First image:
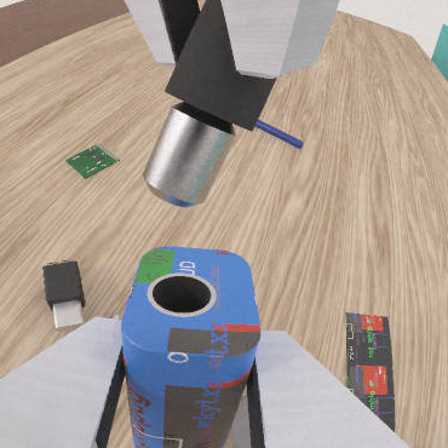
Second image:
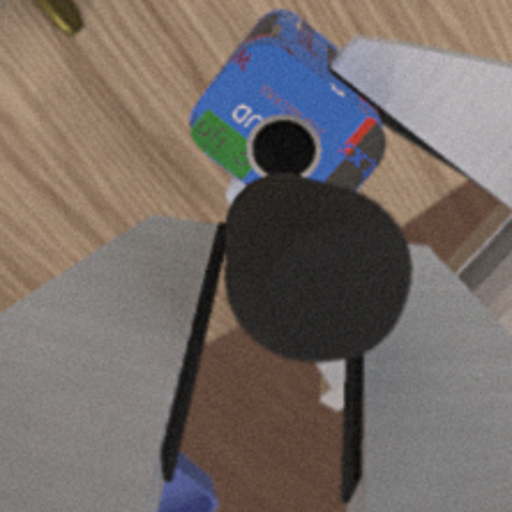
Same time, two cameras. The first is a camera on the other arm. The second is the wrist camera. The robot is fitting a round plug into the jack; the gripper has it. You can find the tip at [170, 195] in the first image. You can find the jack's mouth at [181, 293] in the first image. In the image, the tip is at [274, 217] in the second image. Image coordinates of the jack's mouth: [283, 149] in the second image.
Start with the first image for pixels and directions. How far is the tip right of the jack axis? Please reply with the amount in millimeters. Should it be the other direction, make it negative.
-2.8

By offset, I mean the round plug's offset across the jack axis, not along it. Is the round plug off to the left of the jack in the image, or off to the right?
It's off to the left.

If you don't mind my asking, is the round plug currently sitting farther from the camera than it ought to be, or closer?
closer

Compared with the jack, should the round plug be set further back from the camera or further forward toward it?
Further back

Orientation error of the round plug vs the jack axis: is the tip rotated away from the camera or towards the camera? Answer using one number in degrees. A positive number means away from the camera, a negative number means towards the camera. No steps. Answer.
-5.2

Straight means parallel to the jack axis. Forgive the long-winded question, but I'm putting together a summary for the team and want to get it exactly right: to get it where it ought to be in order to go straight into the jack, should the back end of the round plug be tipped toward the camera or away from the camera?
Toward

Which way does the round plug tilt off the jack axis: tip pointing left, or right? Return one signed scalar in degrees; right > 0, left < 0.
-20.7

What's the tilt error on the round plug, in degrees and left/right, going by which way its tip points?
20.7° left

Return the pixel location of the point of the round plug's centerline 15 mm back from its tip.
[211, 104]

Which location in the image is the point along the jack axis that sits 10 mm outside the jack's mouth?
[184, 249]

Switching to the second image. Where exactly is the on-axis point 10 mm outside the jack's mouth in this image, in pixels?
[280, 170]

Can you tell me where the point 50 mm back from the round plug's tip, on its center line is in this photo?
[329, 287]

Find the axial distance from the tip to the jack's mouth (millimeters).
20.7 mm

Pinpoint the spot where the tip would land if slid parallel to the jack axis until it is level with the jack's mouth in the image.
[282, 167]

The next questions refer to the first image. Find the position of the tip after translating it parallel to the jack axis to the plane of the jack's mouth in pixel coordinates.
[166, 298]

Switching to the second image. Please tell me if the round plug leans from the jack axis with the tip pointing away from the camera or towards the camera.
Away

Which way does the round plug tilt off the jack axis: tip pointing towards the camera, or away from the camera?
Away
